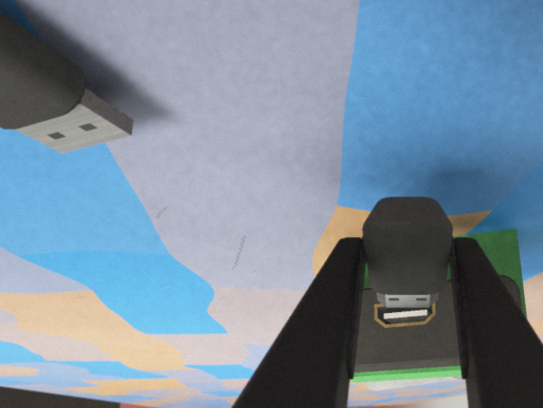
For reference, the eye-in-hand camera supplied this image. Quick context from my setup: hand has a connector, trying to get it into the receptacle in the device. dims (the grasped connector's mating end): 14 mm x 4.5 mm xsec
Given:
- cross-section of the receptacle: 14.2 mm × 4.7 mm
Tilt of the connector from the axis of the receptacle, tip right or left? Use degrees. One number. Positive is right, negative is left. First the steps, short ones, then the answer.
Tip at [407, 299]
30 mm back along its center line: [407, 222]
If it were straight, that would be at [368, 261]
The difference has a component of 36.2 px right
At about 5.43 px/mm, that's 36.2 / 5.43 = 6.7 mm
Its back end leans asin(6.7 / 30) = 13° that way, so its tip points left
So: -13
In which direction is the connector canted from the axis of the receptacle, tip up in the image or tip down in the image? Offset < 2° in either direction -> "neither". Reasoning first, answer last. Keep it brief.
Tip at [407, 299]
30 mm back along its center line: [407, 222]
If it were straight, that would be at [368, 261]
The difference has a component of 39.9 px up in the image
At about 5.3 px/mm, that's 39.9 / 5.3 = 7.5 mm
Its back end leans asin(7.5 / 30) = 14° that way, so its tip points down in the image
So: down
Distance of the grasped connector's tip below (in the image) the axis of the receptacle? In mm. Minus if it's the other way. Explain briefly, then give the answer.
Tip at [407, 299], receptacle at [404, 313]
Gap along the axis ≈ 9.7 mm
Pushed straight in, it lands at [416, 307]
Its miss has a component of 5.6 px up in the image
Scale that way ≈ 3.92 px/mm
Offset = 5.6 / 3.92 = 1.4 mm
So: -1.4
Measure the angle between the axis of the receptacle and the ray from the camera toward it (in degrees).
18°
